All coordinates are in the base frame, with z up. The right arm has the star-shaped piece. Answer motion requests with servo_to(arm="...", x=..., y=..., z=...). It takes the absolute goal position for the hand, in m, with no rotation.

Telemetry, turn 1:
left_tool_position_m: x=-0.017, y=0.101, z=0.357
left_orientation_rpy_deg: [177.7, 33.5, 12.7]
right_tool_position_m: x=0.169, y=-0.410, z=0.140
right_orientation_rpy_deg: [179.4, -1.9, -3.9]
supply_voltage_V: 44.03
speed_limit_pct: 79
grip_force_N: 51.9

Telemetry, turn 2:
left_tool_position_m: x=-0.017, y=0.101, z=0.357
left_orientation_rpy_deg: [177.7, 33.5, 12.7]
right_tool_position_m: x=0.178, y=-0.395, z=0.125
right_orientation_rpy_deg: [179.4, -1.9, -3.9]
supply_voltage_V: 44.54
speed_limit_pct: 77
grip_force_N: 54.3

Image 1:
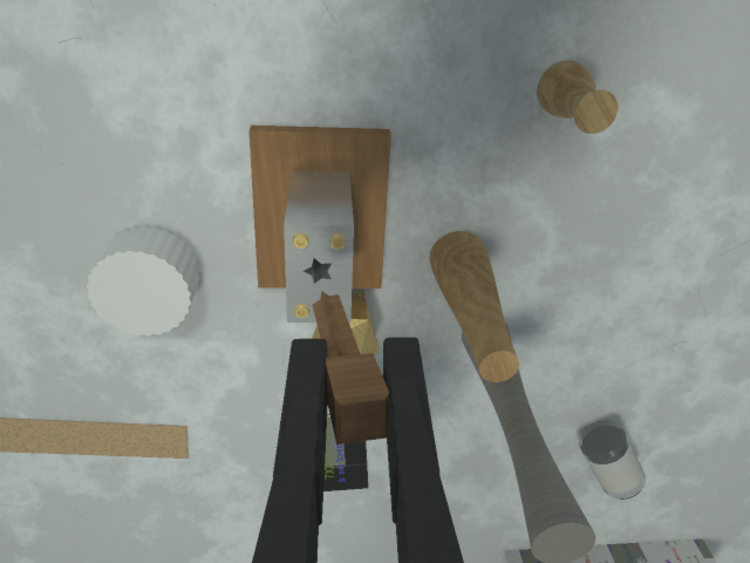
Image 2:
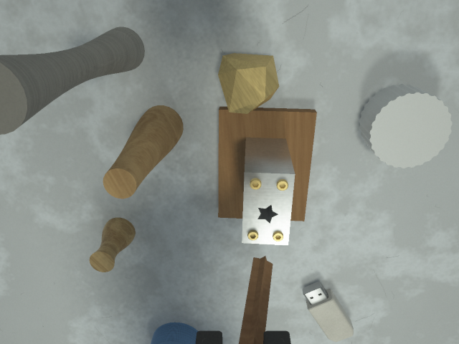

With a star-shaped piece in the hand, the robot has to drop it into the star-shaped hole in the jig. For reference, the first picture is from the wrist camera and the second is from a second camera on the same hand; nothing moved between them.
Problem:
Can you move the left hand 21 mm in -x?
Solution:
servo_to(arm="left", x=-0.038, y=0.101, z=0.357)

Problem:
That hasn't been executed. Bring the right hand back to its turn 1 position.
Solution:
servo_to(arm="right", x=0.169, y=-0.410, z=0.140)
